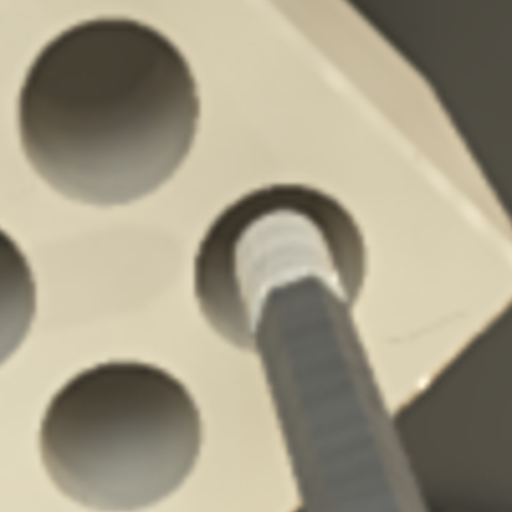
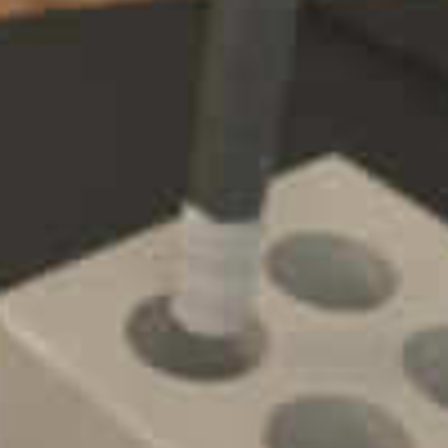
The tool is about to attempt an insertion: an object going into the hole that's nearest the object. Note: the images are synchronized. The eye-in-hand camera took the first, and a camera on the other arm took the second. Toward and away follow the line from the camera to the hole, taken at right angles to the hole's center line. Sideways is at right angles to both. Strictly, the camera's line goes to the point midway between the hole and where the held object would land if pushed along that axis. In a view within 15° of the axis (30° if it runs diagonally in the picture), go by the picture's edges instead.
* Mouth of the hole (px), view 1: (279, 271)
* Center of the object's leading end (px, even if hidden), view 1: (278, 253)
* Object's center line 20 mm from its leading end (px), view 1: (311, 354)
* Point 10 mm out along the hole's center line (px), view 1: (295, 319)
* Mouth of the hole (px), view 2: (198, 334)
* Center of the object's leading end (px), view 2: (209, 319)
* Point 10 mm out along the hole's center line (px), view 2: (209, 253)
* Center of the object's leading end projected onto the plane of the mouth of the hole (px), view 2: (204, 356)
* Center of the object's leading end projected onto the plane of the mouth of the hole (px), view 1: (271, 232)
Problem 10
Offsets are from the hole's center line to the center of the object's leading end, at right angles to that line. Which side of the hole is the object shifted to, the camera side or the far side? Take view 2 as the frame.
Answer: The camera side, 3 mm.
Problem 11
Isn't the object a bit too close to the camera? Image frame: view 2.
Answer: Yes
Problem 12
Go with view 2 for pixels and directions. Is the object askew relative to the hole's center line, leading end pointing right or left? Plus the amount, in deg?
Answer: 0 degrees
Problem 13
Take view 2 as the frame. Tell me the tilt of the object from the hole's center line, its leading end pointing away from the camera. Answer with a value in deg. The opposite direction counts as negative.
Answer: 0
